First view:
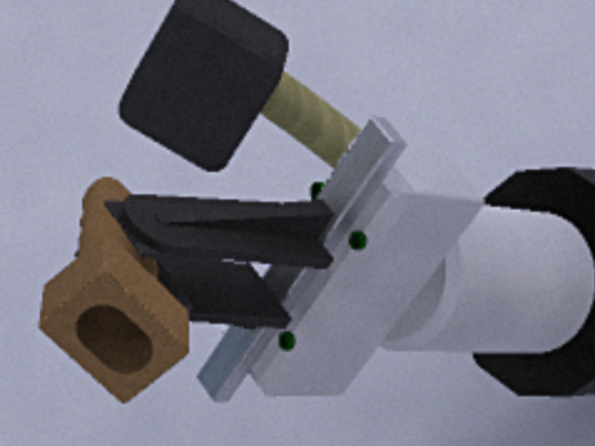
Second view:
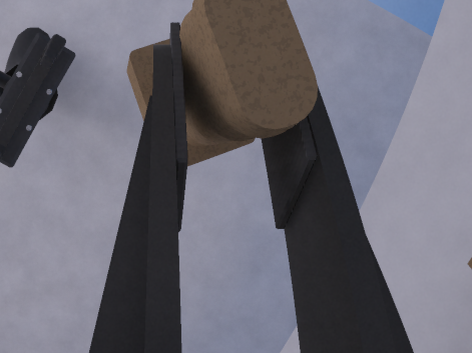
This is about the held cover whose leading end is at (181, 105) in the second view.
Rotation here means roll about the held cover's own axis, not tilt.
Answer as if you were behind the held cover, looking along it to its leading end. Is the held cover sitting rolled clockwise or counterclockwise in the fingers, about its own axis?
Counterclockwise

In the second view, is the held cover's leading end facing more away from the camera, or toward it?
Away
